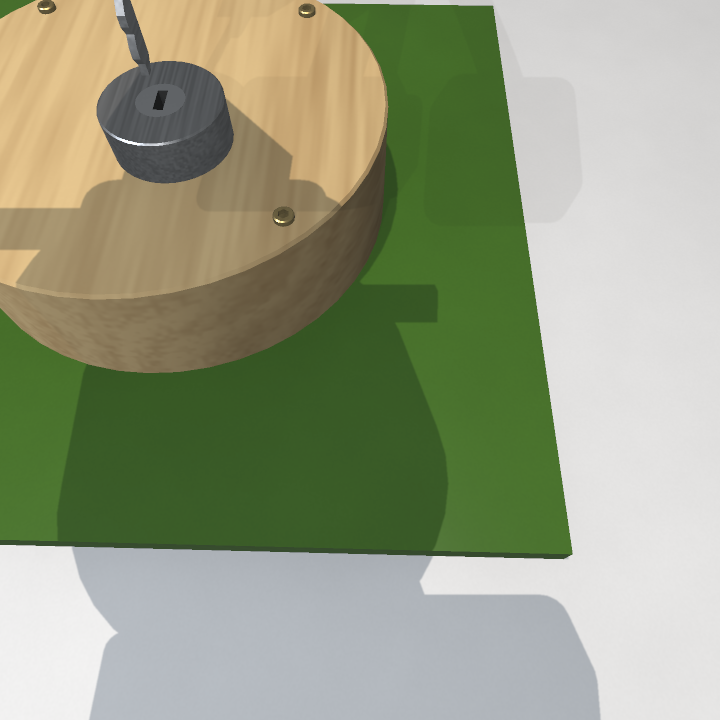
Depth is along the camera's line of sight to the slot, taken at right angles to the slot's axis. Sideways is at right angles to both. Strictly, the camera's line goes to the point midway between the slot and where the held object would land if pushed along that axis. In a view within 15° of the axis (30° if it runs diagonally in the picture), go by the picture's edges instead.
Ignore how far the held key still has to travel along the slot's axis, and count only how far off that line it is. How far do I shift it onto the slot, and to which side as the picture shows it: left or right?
0.9 mm to the right
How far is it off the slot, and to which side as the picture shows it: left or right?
0.9 mm to the left
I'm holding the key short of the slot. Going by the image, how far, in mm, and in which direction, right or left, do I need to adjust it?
0.9 mm, right
